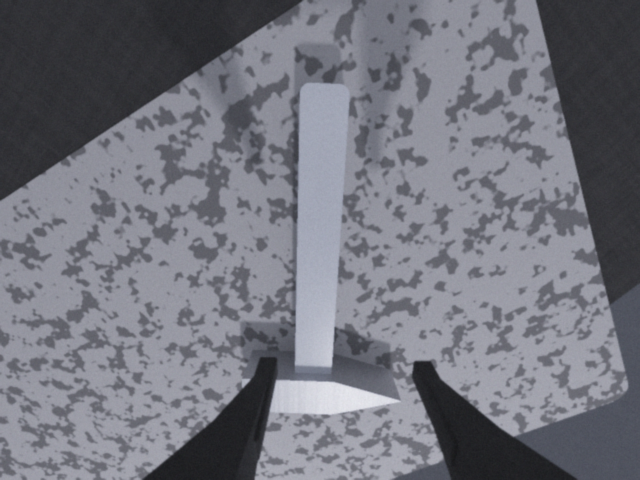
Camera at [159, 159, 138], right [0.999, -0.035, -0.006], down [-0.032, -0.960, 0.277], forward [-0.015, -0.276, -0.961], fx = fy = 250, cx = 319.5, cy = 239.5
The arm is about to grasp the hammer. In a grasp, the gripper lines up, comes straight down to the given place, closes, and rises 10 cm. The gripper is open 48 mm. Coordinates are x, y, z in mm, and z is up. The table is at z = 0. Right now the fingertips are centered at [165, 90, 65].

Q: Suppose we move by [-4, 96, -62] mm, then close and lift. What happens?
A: It swings in the fingers, since they grip too far from its center of mass.

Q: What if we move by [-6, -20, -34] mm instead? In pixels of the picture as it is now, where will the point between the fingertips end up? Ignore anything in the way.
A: [327, 349]

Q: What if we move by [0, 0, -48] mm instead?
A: [336, 299]

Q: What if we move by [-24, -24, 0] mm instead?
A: [282, 418]

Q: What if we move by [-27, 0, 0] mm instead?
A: [269, 368]
